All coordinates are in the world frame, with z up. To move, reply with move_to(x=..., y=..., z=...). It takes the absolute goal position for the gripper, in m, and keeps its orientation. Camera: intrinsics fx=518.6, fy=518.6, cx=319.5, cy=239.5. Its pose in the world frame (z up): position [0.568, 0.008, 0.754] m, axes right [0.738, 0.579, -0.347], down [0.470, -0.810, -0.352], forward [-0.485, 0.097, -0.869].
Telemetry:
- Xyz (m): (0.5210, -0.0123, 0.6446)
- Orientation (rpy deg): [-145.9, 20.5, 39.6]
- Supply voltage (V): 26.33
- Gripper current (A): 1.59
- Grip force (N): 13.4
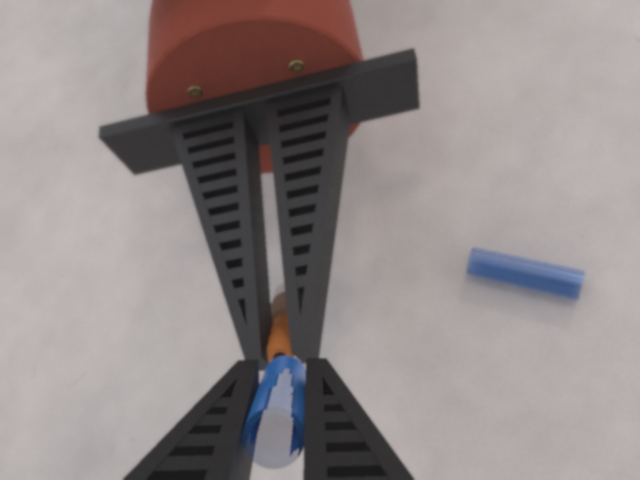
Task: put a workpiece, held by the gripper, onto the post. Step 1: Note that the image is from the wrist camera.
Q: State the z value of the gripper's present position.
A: 0.6446
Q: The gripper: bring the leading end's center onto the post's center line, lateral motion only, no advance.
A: move_to(x=0.5194, y=-0.0127, z=0.6456)
